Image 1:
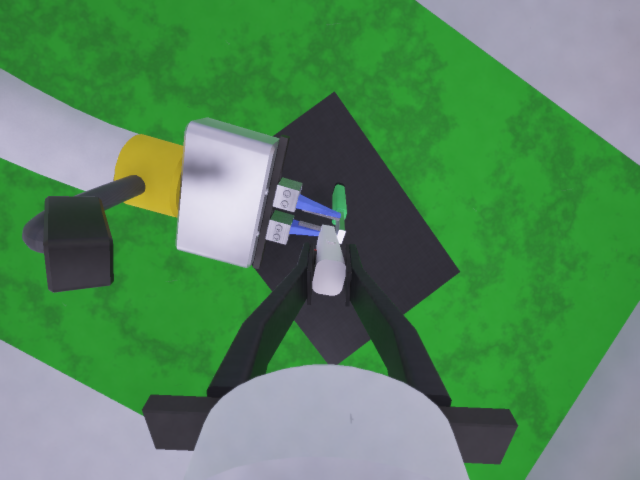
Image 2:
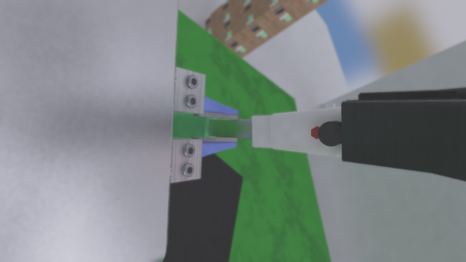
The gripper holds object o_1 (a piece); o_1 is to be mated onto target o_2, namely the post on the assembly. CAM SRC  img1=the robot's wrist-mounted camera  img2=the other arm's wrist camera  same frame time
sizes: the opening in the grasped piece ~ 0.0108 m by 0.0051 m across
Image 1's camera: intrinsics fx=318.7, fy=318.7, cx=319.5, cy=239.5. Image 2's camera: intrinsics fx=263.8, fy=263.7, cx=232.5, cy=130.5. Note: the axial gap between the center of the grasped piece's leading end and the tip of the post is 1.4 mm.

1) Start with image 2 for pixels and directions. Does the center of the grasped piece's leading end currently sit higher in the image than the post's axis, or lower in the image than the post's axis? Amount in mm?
Lower, 0.8 mm
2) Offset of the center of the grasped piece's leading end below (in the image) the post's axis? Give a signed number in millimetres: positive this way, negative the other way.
+0.8
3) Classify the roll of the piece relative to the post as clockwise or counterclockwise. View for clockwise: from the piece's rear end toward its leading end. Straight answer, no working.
Counterclockwise
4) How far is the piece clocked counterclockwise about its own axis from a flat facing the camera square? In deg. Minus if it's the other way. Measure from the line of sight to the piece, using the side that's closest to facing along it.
+3
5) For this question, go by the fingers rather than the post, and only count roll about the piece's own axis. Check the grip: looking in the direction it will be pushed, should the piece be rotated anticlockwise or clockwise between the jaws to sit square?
It should be rotated anticlockwise between the jaws.
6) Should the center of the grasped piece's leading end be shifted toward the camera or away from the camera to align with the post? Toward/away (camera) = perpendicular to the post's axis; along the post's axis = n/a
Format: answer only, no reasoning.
Away
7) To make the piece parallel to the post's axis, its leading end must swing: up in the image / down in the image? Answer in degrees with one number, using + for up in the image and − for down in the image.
+2
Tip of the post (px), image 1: [340, 236]
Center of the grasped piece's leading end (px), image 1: [326, 234]
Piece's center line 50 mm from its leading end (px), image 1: [328, 268]
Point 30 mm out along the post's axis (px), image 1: [341, 256]
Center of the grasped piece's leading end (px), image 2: [256, 131]
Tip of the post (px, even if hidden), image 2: [265, 129]
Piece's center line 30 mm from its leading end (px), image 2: [317, 131]
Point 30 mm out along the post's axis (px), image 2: [321, 132]
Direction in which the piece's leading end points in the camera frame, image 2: [-0.81, -0.01, 0.58]
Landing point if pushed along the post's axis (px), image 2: [254, 130]
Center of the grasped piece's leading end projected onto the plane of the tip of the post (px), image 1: [326, 234]
